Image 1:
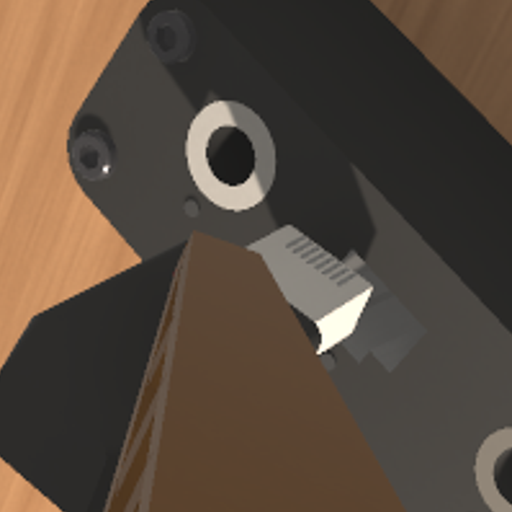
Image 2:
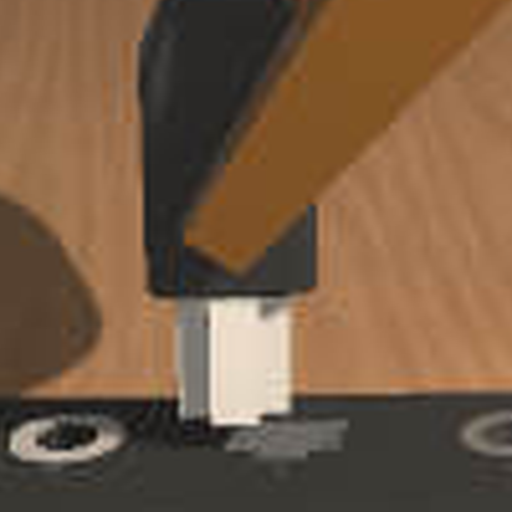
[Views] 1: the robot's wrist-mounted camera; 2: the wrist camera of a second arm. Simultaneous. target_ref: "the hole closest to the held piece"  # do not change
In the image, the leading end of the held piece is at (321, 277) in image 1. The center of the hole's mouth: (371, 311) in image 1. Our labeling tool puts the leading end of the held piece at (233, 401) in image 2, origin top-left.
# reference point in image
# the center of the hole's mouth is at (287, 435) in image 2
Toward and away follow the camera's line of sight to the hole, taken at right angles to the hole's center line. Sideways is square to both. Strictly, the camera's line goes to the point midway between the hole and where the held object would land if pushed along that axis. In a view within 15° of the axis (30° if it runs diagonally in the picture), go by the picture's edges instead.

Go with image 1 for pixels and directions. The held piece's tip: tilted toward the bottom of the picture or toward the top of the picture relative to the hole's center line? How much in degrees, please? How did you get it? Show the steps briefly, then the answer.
Tip at (321, 277)
30 mm back along its center line: (147, 381)
If it were straight, that would be at (144, 350)
The difference has a component of 29.7 px toward the bottom of the picture
At about 10.84 px/mm, that's 29.7 / 10.84 = 2.7 mm
Its tail end leans asin(2.7 / 30) = 5° that way, so its tip points toward the top of the picture
So: 5° up

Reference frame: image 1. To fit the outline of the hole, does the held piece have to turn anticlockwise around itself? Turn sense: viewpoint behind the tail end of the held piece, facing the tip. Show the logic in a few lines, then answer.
Across its tip, its midline runs from (280, 247) to (363, 309)
Matched to the hole, that would run from (284, 239) to (359, 316)
So it's rolled about 11° anticlockwise
So: No

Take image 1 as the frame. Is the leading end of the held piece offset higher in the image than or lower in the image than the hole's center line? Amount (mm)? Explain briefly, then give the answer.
Tip at (321, 277), hole at (371, 311)
Gap along the axis ≈ 3.7 mm
Pushed straight in, it lands at (339, 270)
Its miss has a component of 49.8 px toward the top of the picture
Scale that way ≈ 9.27 px/mm
Offset = 49.8 / 9.27 = 5.4 mm
So: 5.4 mm higher

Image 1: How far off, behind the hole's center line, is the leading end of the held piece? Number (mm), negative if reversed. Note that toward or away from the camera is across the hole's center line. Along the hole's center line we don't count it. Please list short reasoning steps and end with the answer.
Image 1: tip at (321, 277), hole at (371, 311)
Image 2: tip at (233, 401), hole at (287, 435)
Let g be the gap along the axis, d the offset away from image 1's camera, and s the offset downward in image 1
s ≈ -5.4 mm
In image 1 it looks 3.3 mm out along the axis: 0.57 g + 0.82 d + 0.02 s = 3.3
In image 2 it looks 3.9 mm out along the axis: 0.91 g - 0.35 d - 0.22 s = 3.9
Solving: g = 3.6 mm, d = 1.6 mm
So: 1.6

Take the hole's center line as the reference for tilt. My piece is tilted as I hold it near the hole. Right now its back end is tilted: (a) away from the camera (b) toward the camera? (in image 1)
a

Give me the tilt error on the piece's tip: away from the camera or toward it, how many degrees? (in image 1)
Toward the camera, 3°
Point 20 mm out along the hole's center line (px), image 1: (265, 359)
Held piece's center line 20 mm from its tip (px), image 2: (229, 228)
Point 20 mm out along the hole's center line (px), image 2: (274, 257)
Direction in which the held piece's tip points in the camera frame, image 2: [0.01, 0.95, 0.32]
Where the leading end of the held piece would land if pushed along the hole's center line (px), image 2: (235, 433)
